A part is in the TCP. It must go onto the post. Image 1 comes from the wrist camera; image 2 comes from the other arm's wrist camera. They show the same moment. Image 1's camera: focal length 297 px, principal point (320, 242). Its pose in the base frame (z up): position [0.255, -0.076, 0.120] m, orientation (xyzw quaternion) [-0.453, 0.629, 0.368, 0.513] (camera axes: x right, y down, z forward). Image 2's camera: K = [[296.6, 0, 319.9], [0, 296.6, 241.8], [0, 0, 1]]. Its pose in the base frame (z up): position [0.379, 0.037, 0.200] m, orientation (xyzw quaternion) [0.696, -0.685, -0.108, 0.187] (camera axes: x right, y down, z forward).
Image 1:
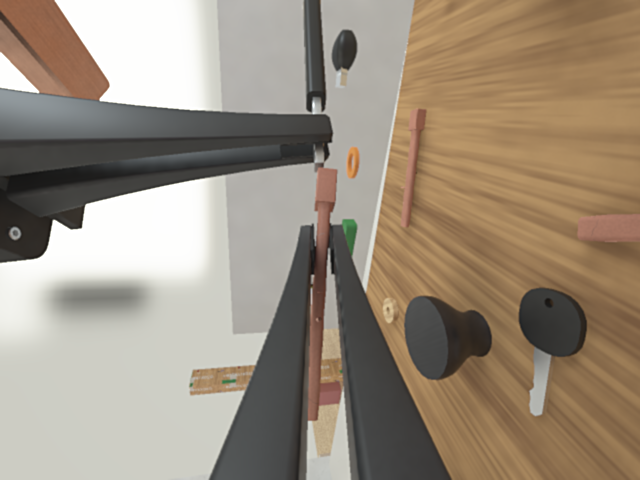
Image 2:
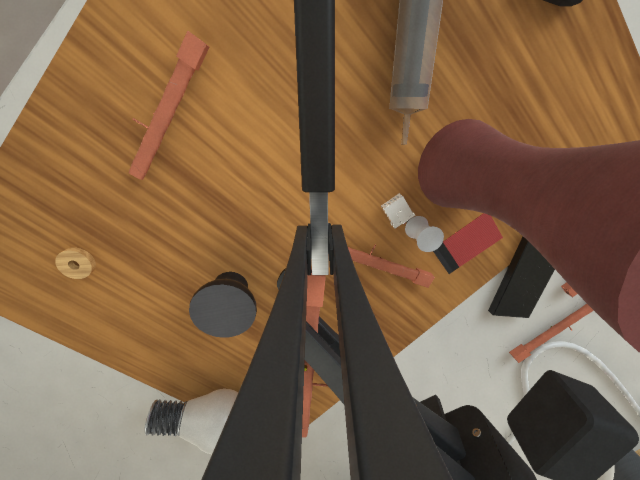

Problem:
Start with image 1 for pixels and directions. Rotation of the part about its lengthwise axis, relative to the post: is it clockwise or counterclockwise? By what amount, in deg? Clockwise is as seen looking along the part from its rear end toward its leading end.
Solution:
clockwise, 0.1 degrees

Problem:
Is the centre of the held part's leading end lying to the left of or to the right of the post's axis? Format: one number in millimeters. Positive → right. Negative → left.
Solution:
2.8

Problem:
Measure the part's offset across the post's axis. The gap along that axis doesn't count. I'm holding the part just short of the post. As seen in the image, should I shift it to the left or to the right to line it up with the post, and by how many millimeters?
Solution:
To the left, 2.8 mm

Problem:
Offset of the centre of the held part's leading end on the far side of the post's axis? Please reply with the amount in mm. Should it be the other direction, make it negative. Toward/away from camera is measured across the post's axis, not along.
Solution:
3.5

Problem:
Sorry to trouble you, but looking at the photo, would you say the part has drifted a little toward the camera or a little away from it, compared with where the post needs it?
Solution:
away

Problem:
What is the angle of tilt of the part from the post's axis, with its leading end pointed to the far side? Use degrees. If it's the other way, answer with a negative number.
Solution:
-5.3

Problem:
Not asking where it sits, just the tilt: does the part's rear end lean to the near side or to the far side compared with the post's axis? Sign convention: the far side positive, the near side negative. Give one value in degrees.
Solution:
5.3
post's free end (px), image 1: (319, 167)
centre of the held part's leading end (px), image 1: (326, 174)
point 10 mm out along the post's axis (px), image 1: (320, 189)
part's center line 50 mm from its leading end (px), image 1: (318, 300)
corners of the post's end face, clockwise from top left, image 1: (315, 162), (324, 162), (322, 172), (314, 172)
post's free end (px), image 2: (320, 272)
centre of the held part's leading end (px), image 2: (312, 271)
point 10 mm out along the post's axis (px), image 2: (320, 294)
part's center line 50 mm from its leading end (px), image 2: (304, 371)
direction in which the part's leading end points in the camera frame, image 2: [0.09, -0.95, -0.29]
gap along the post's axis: 1.0 mm
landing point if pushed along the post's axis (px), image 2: (312, 269)
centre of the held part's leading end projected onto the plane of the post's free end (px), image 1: (326, 172)

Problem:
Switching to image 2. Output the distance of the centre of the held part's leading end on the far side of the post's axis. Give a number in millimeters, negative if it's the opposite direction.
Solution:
3.3

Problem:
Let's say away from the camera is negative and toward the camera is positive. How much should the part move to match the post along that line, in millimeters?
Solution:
+3.3 mm
